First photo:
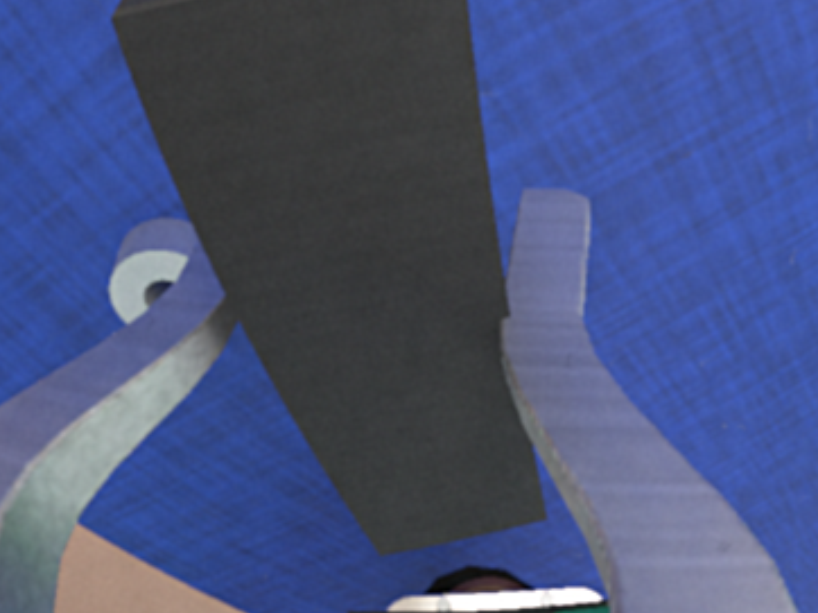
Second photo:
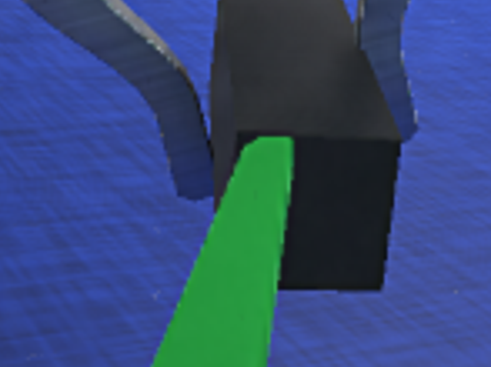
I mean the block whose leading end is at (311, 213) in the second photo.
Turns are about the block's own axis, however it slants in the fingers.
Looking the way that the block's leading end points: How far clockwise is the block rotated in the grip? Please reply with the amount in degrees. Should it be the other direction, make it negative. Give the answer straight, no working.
-20
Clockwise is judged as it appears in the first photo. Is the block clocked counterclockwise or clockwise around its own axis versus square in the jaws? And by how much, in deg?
Counterclockwise, 20°
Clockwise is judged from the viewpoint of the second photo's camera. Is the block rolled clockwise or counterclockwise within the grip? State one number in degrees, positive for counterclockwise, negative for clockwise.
-20
